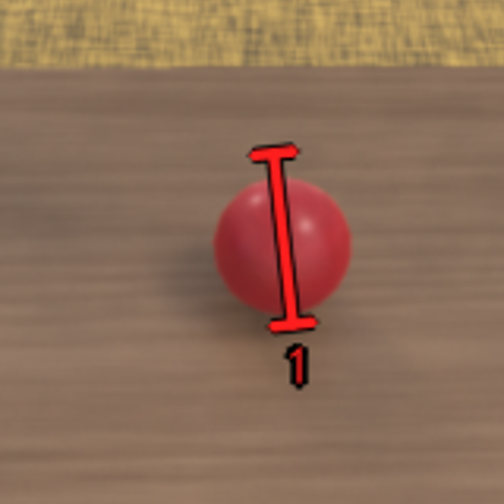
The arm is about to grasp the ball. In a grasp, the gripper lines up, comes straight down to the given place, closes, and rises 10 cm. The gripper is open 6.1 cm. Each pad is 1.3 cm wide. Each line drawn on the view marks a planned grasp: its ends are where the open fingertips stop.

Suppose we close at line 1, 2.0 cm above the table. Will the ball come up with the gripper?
Yes.
